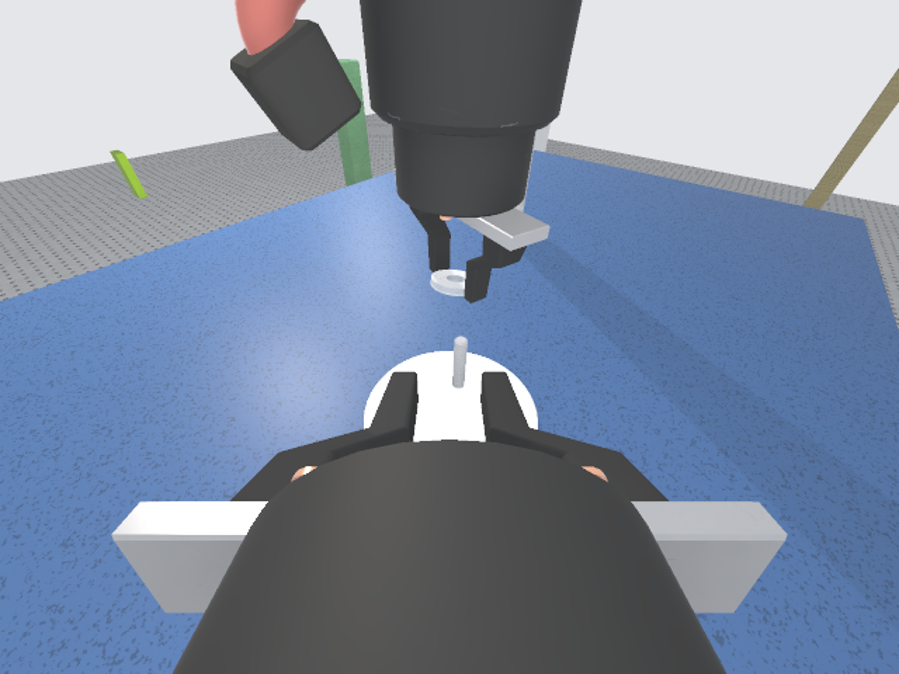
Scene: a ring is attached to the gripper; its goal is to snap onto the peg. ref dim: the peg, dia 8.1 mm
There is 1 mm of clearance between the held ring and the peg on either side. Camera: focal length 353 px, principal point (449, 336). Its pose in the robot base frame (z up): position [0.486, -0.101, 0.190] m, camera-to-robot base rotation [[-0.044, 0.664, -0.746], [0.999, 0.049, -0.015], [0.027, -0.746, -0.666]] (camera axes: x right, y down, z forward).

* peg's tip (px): (461, 339)
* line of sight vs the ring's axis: 67.1°
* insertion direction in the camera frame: [-0.03, 0.75, 0.67]
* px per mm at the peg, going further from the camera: 1.1
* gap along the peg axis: 3.30 cm
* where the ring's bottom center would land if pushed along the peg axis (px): (453, 331)
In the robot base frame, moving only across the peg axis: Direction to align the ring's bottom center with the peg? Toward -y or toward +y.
+y
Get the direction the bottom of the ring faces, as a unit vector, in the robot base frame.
[0.18, -0.07, -0.98]
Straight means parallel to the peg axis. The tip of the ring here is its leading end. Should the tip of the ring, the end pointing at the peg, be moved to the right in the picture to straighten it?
Yes
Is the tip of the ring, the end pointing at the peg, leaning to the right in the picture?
No
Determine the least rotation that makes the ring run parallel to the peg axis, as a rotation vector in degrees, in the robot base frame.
[4, 11, 0]
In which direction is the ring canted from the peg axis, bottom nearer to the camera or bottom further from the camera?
nearer
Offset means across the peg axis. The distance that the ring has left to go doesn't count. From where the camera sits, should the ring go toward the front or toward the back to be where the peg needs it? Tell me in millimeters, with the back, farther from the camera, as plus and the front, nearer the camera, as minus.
-6.9 mm
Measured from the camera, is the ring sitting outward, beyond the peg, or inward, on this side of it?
Outward
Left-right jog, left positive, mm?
-5.2 mm
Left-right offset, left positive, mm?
5.2 mm
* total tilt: 11.4°
